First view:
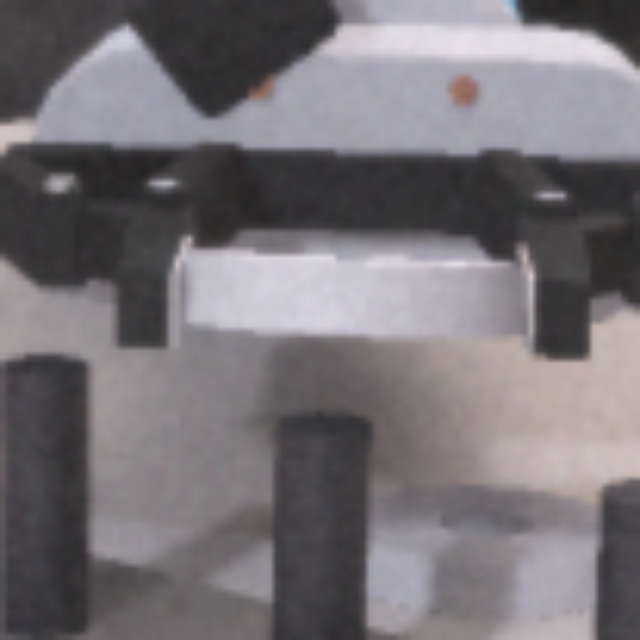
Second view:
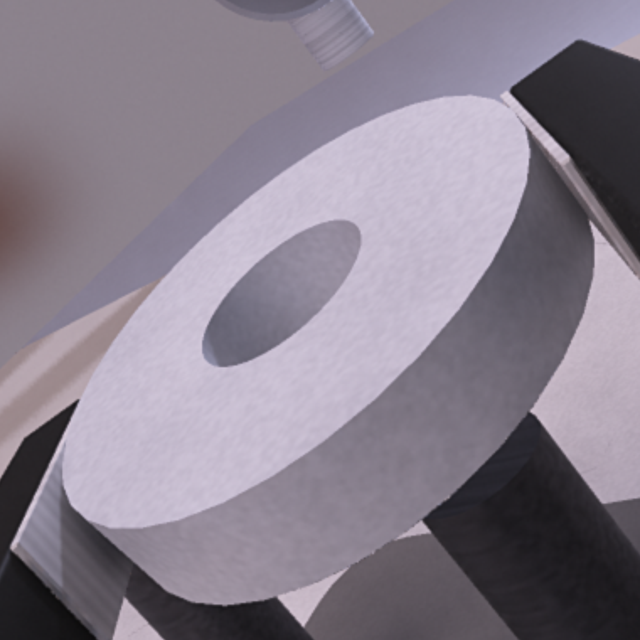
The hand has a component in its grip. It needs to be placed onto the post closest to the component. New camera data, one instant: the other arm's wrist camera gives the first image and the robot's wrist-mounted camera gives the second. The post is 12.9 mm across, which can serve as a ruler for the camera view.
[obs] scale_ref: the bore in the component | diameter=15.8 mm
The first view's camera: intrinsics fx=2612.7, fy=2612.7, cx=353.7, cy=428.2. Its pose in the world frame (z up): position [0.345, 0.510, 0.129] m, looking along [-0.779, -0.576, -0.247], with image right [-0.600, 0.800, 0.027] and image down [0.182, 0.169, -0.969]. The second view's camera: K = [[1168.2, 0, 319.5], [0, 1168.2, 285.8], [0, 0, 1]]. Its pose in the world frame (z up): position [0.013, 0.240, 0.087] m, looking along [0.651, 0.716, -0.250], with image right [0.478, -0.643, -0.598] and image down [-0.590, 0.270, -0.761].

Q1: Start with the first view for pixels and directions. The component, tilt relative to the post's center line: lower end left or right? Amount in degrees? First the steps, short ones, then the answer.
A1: Lower end at x=351, y=328
10 mm back along its center line: x=355, y=253
If it were straight, that would be at x=353, y=254
The difference has a component of 1.3 px right
At about 7.58 px/mm, that's 1.3 / 7.58 = 0.2 mm
Its upper end leans asin(0.2 / 10) = 1° that way, so its lower end points left
So: Left, 1°
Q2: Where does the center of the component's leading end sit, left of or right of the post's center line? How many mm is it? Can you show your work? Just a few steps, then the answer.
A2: Lower end at x=351, y=328, post at x=323, y=423
Gap along the axis ≈ 13.0 mm
Pushed straight on, it lands at x=349, y=424
Its miss has a component of 25.3 px right
Scale that way ≈ 7.47 px/mm
Offset = 25.3 / 7.47 = 3.4 mm
So: Right, 3.4 mm
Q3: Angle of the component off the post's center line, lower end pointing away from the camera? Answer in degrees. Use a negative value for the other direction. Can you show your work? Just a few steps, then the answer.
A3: If it were straight, the component would be seen about 78° from end-on
It's seen about 88° from end-on
Its upper end leans 88 - 78 = 10° away from the camera, so its lower end points towards the camera
So: -10
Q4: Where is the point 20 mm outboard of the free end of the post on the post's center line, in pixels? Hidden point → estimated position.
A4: x=327, y=276
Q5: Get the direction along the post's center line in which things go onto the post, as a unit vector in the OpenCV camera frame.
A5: [-0.03, 0.97, 0.25]
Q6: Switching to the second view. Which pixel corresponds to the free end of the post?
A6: x=474, y=463
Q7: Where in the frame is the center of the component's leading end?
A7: x=349, y=368
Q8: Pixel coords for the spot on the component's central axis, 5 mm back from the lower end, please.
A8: x=312, y=327
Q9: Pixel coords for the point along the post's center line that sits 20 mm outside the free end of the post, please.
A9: x=331, y=280
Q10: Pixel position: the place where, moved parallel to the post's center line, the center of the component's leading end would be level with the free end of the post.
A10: x=441, y=483
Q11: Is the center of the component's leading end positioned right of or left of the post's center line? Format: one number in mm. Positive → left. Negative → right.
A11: 3.3
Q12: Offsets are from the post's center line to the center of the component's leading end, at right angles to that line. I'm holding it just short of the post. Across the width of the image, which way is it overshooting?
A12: To the left.
